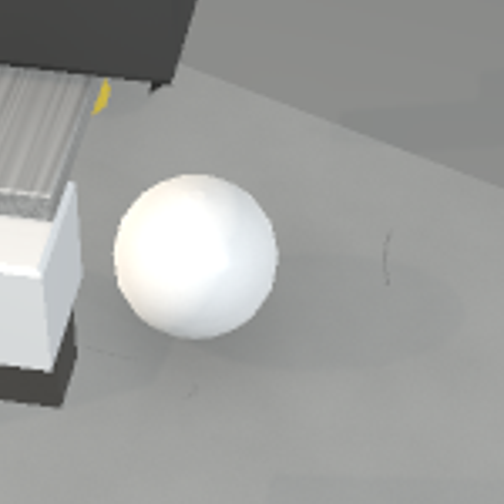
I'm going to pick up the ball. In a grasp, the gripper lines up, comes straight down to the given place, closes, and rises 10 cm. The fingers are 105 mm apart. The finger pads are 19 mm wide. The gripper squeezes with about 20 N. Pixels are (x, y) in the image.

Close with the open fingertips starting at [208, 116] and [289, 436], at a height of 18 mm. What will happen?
It's held firmly, and lifts cleanly.
